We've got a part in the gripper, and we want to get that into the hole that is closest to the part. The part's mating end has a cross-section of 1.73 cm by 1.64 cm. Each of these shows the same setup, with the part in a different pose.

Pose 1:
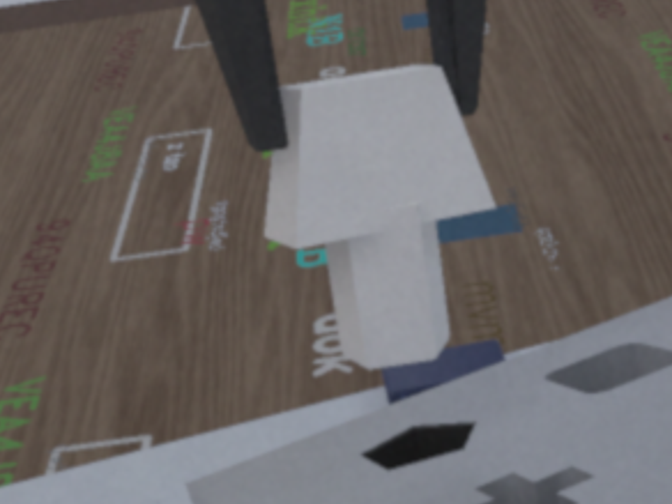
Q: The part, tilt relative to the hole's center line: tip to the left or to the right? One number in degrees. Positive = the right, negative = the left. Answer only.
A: -7.1

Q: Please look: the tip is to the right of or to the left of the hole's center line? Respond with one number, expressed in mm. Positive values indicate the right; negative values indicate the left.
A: 0.4

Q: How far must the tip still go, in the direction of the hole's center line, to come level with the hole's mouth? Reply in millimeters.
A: 15.4 mm

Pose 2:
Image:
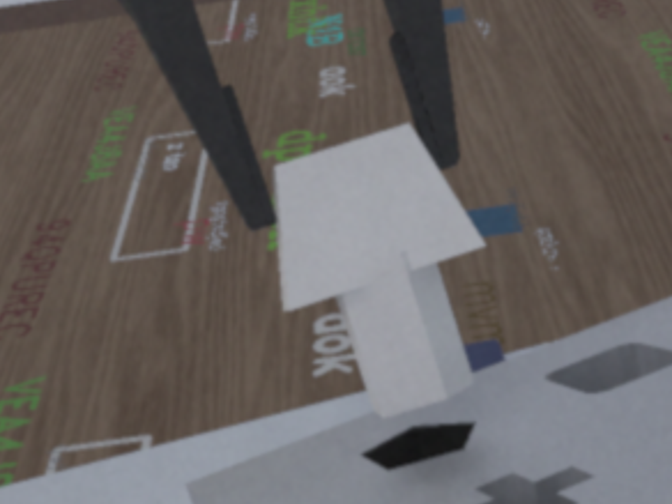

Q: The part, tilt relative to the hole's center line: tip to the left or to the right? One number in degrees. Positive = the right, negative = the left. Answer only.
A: 2.9

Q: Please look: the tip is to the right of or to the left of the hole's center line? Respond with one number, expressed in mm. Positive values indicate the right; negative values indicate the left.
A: 2.0

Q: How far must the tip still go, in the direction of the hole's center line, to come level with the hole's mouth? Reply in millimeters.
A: 5.8 mm

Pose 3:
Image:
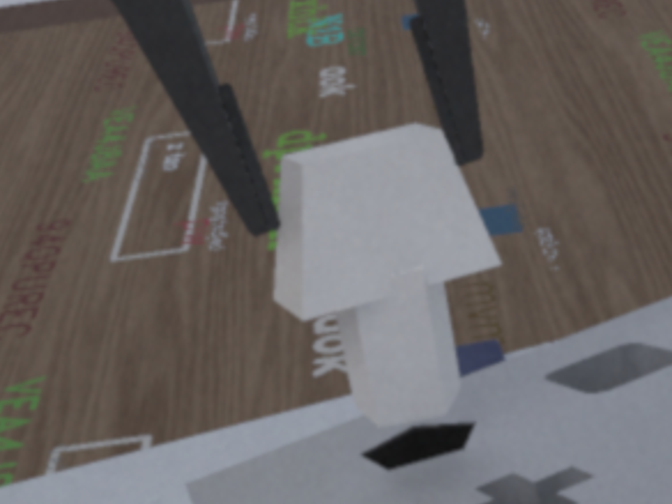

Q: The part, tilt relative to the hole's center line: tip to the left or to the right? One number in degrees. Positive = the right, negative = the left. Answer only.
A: -4.5

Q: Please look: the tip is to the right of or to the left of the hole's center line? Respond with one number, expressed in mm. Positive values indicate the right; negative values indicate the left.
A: 0.0

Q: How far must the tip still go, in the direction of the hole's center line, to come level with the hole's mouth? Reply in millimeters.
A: 6.6 mm

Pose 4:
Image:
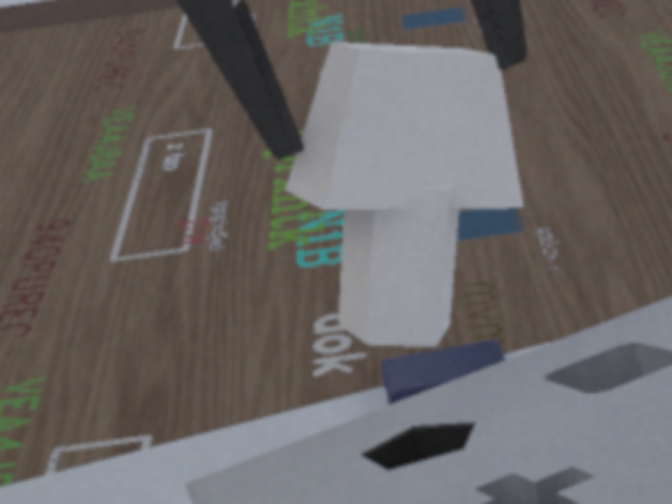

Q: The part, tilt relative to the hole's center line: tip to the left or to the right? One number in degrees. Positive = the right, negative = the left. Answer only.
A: -18.5

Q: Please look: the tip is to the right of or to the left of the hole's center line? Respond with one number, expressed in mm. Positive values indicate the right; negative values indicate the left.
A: 0.9

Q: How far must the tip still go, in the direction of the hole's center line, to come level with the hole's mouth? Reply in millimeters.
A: 19.0 mm

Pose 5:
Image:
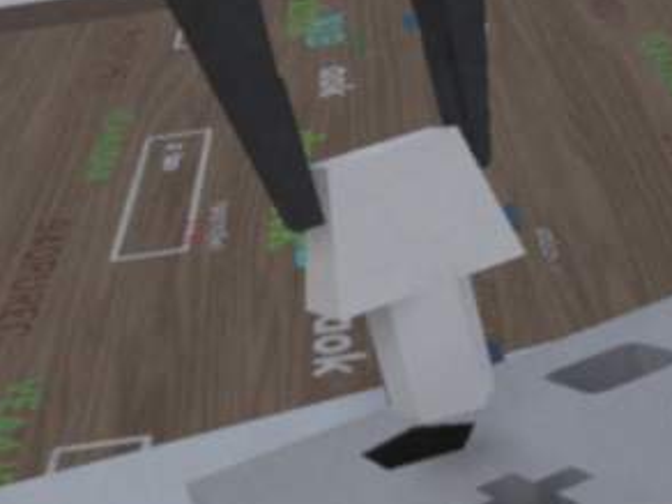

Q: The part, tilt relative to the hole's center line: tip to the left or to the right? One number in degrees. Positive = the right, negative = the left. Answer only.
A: 0.0

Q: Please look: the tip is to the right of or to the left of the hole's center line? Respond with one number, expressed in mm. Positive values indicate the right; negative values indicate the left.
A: 5.8

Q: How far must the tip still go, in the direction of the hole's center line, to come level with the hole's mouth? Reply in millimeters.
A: 4.5 mm

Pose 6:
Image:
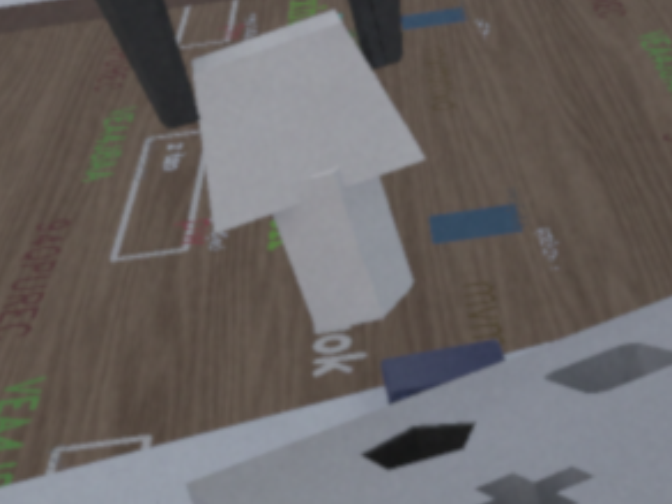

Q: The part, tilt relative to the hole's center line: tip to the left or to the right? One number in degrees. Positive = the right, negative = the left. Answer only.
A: 3.8

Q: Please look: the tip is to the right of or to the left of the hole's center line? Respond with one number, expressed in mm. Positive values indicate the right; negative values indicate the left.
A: -3.4

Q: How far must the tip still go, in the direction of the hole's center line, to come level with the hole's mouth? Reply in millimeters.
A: 23.7 mm

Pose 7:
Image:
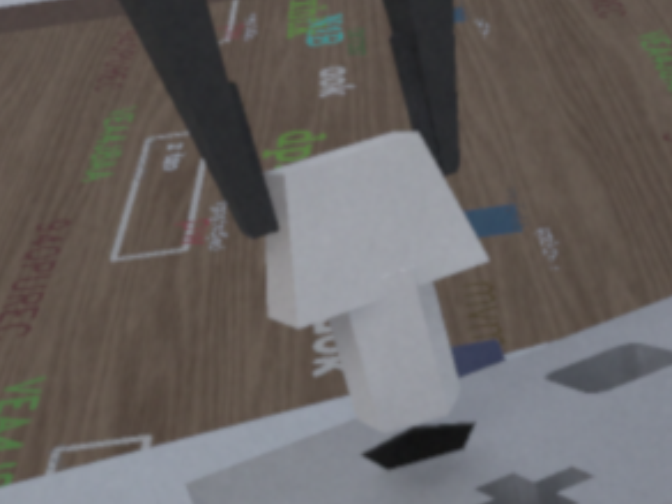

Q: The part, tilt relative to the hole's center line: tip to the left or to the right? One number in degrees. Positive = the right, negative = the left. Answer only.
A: 0.0

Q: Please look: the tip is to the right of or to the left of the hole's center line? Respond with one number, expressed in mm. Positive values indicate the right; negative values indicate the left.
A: 0.0

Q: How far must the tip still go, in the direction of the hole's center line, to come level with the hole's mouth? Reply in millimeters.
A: 5.5 mm

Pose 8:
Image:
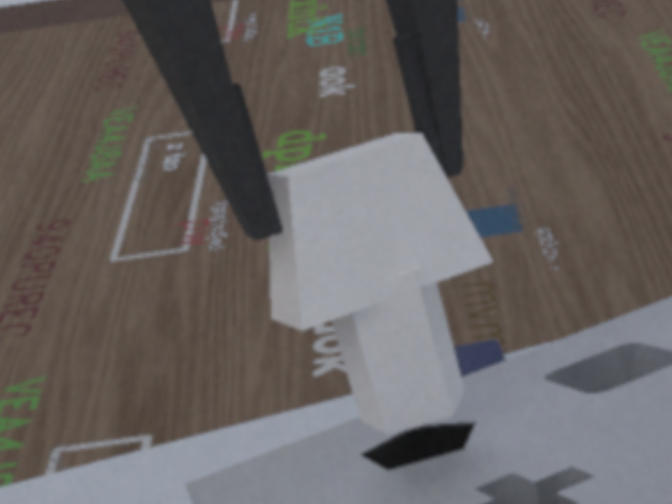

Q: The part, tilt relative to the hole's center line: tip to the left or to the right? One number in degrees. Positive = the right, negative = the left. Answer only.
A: 0.2

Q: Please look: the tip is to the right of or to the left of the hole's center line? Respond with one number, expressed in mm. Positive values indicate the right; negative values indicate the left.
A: 0.5

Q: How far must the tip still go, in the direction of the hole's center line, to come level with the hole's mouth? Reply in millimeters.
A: 5.2 mm
